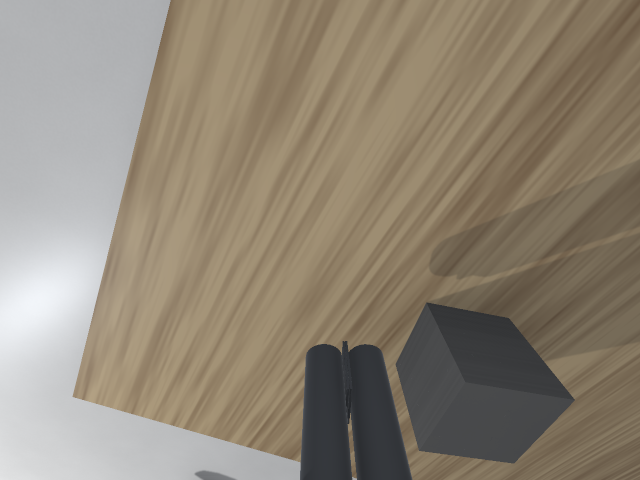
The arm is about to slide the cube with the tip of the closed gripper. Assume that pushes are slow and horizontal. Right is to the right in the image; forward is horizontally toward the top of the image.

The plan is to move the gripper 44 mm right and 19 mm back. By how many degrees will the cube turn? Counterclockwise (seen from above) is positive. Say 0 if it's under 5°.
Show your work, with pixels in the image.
The push goes from (343, 358) to (452, 390).
In the image, it goes mostly right.
The center of mass is at (467, 378). Projected to the push's height, it's at (477, 397).
The push's line passes through the center of mass.
Pushing right, through the center of mass, slides it with almost no turn.
Answer: 0
